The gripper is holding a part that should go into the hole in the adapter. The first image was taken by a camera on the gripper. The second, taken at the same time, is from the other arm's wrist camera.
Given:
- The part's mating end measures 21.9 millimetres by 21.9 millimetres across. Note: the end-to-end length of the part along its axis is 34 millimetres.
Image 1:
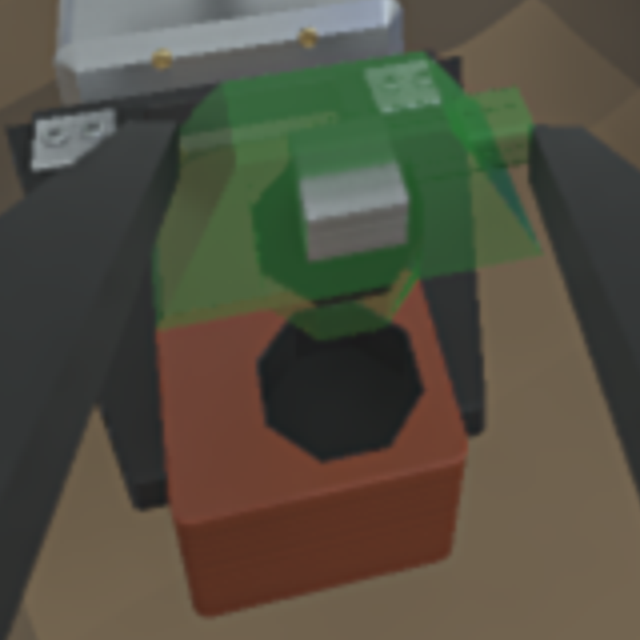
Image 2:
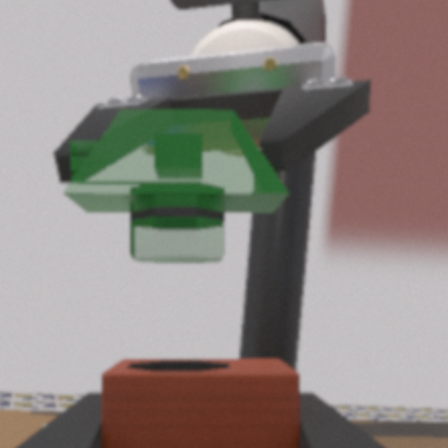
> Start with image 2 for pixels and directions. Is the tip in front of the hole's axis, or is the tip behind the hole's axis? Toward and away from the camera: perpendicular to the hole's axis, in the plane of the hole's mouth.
In front
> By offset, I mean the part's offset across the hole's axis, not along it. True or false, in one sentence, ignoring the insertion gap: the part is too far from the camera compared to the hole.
False, it is not too far from the camera.
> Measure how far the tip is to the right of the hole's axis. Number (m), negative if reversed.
-0.0002
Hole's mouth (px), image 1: (339, 376)
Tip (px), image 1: (336, 267)
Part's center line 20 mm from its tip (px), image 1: (335, 177)
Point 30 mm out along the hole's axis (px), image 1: (338, 262)
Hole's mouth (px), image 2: (178, 365)
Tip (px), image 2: (178, 260)
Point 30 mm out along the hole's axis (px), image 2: (178, 242)
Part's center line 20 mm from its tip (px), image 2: (178, 177)
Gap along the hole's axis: 0.0255 m
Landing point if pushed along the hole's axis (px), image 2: (178, 366)
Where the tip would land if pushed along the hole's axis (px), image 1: (337, 362)
